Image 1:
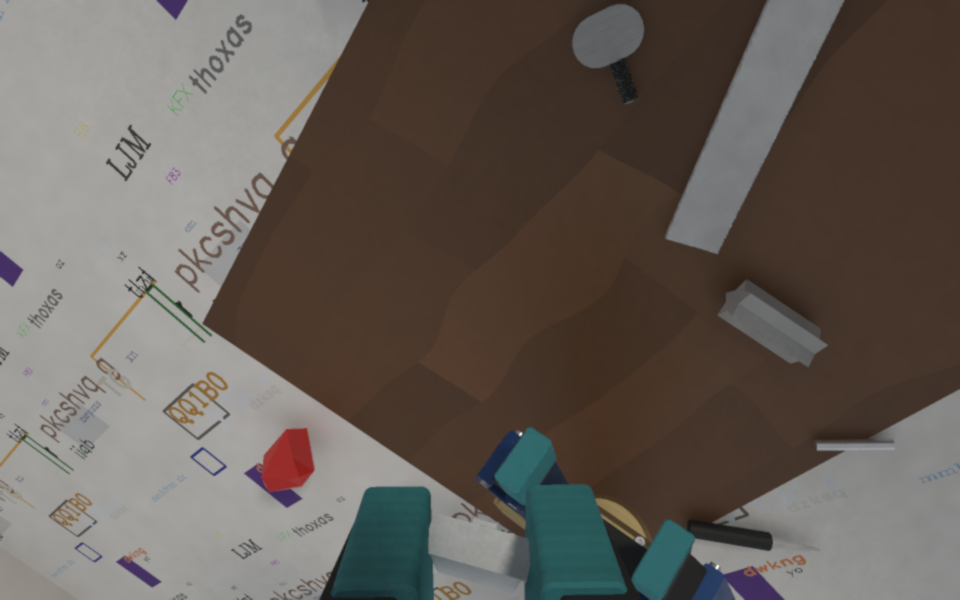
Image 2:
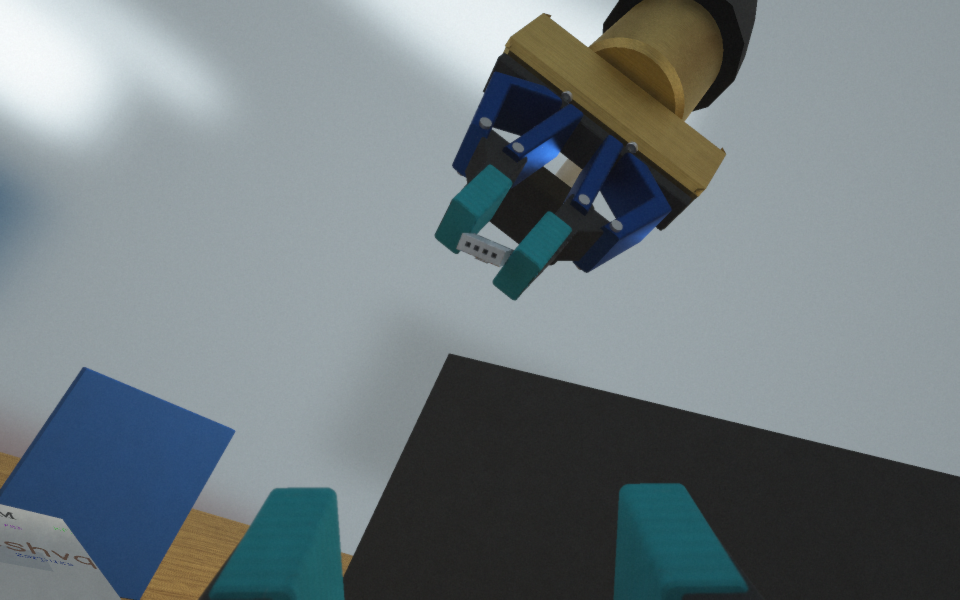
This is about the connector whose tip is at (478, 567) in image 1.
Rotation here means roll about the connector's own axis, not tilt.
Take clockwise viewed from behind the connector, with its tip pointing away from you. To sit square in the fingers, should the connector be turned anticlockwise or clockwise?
anticlockwise
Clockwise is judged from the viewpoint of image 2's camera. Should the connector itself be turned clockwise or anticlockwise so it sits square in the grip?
clockwise
